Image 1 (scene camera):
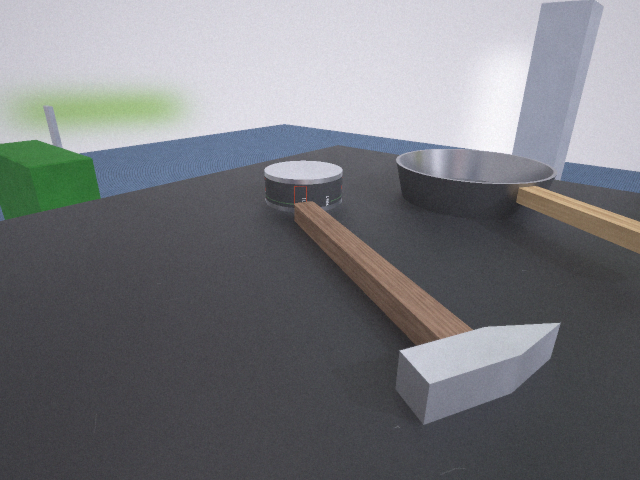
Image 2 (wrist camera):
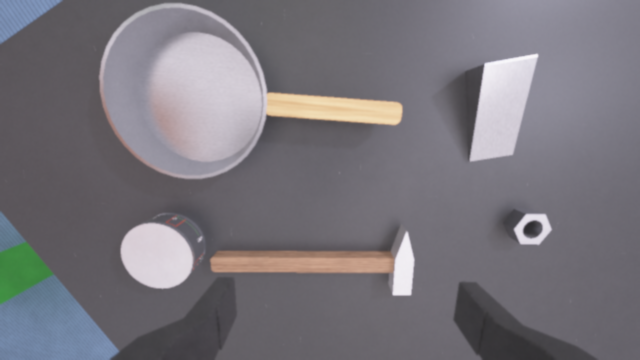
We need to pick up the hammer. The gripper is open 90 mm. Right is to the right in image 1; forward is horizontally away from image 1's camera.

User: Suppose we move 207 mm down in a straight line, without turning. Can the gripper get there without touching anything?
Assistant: Yes
